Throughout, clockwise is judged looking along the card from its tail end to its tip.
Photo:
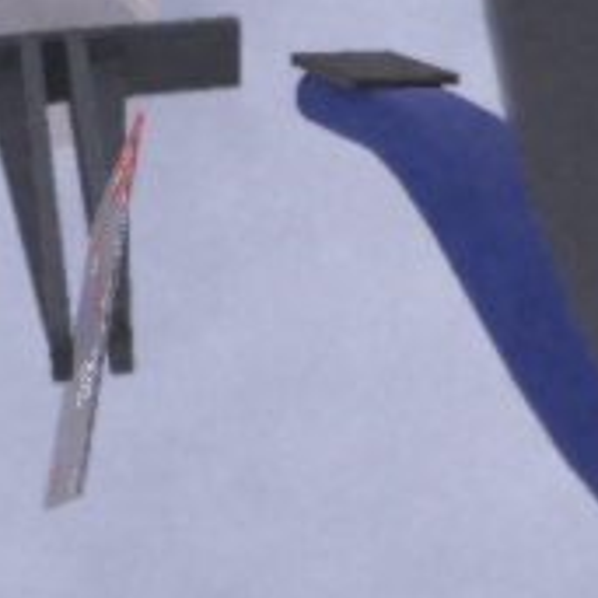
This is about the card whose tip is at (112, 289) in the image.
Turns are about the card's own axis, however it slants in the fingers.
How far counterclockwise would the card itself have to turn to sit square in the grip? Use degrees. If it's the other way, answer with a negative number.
-15
